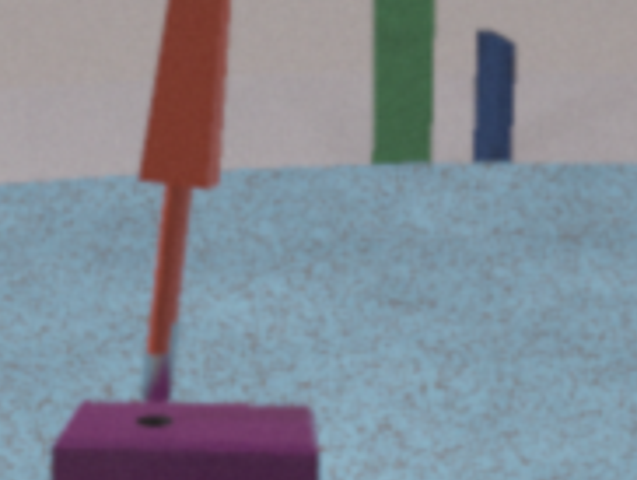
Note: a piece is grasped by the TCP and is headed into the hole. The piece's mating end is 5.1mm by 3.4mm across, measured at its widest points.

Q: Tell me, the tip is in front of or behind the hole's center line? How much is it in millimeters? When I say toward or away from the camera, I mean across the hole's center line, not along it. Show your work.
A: Tip at (155, 397), hole at (154, 421)
Gap along the axis ≈ 2.2 mm
Pushed straight in, it lands at (155, 417)
Its miss has a component of 3.6 px away from the viewer
Scale that way ≈ 2.08 px/mm
Offset = 3.6 / 2.08 = 1.7 mm
=> Behind, 1.7 mm
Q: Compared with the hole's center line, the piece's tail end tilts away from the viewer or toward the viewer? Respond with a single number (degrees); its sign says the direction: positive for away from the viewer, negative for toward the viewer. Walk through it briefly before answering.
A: If it were straight, the piece would be seen about 78° from end-on
It's seen about 77° from end-on
Its tail end leans 78 - 77 = 1° toward the viewer, so its tip points away from the viewer
=> -1
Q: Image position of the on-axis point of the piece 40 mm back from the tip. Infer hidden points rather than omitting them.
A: (197, 23)
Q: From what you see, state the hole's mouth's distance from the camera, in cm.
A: 14.4 cm
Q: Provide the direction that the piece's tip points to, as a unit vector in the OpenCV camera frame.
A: [-0.11, 0.93, 0.34]
